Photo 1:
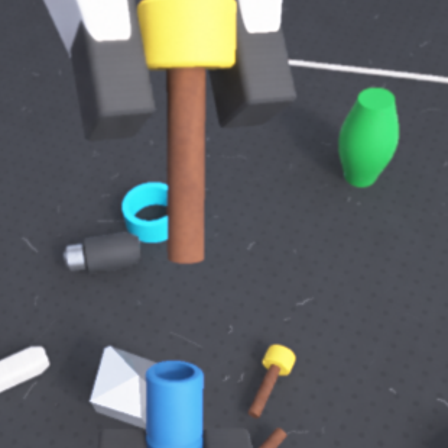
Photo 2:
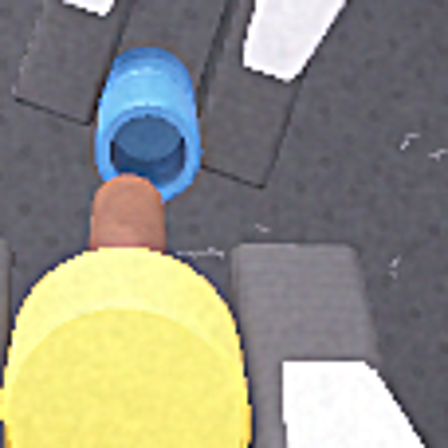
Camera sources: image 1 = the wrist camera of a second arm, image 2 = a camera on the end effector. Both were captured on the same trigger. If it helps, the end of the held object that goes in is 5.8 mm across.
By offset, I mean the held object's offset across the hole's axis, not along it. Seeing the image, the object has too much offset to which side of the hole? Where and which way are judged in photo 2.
The left

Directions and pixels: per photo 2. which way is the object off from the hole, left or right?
left

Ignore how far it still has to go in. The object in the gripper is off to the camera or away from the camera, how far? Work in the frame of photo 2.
To the camera, 0.8 mm.

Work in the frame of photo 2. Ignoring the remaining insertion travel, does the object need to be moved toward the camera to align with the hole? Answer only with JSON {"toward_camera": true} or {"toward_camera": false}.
{"toward_camera": false}
